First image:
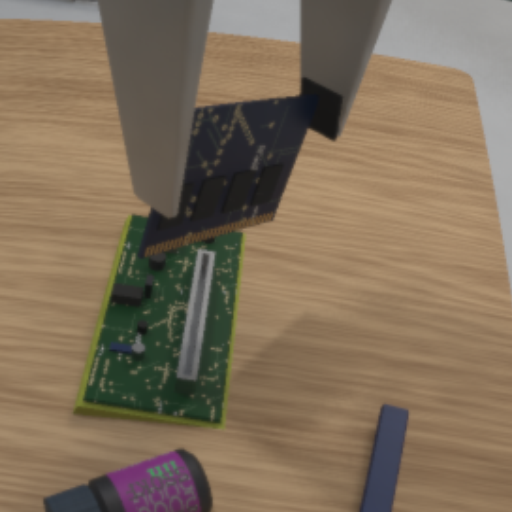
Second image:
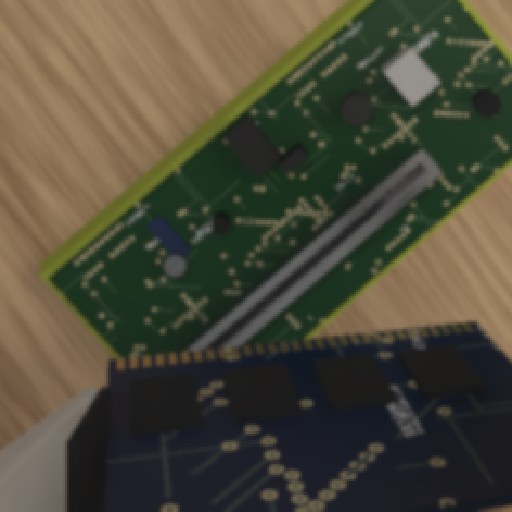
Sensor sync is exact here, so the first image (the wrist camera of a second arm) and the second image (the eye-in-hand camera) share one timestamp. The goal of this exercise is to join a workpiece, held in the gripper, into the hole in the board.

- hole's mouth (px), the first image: [197, 309]
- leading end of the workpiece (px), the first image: [209, 237]
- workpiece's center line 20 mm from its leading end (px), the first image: [228, 183]
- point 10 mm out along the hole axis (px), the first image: [201, 287]
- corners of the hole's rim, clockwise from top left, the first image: [203, 255], [208, 256], [190, 372], [184, 371]
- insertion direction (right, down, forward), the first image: [-0.14, 0.59, 0.79]
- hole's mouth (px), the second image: [305, 269]
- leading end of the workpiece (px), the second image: [300, 343]
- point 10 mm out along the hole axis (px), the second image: [306, 287]
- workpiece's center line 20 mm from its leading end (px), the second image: [326, 402]
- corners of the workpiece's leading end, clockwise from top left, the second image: [115, 358], [469, 321], [469, 329], [115, 368]
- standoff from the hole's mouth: 32.9 mm
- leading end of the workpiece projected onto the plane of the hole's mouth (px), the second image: [300, 273]
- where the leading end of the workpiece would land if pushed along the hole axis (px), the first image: [196, 312]
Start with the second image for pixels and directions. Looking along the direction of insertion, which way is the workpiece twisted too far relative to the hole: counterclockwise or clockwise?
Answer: clockwise
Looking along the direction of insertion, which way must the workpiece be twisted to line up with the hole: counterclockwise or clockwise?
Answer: counterclockwise
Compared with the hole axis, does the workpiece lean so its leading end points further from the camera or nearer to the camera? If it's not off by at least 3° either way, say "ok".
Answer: ok
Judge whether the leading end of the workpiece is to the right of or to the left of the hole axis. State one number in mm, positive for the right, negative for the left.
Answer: -1.1
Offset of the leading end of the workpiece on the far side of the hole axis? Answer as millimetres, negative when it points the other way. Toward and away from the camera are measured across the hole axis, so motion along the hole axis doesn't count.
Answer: 0.9
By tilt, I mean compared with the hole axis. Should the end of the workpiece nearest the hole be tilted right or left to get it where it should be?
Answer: right
